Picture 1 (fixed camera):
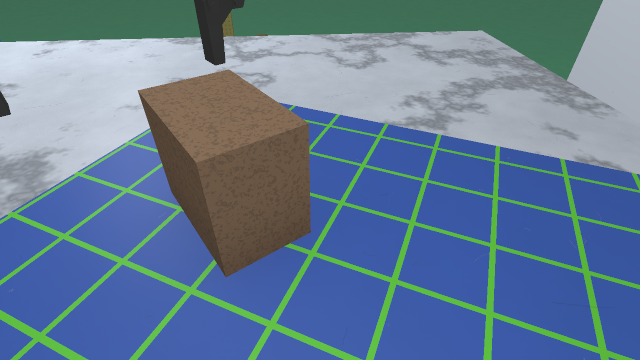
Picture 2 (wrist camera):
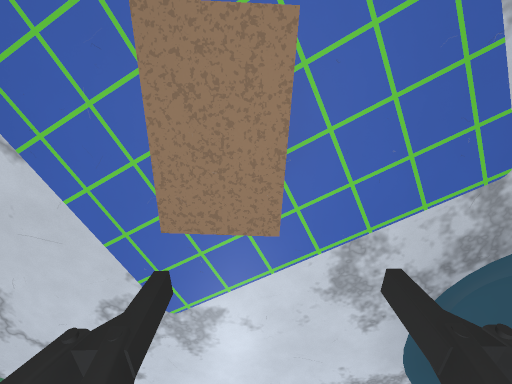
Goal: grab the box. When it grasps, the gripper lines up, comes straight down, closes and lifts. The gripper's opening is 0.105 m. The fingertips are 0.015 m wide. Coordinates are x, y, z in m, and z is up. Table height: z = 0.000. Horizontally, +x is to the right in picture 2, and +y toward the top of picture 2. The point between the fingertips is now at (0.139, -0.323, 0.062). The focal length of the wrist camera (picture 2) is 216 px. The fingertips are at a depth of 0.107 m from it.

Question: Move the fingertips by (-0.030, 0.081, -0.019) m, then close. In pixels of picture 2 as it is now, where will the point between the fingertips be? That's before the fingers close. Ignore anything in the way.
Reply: (211, 107)

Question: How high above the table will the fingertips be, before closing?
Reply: 0.043 m

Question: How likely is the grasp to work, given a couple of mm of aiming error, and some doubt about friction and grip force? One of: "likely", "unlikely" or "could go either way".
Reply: likely
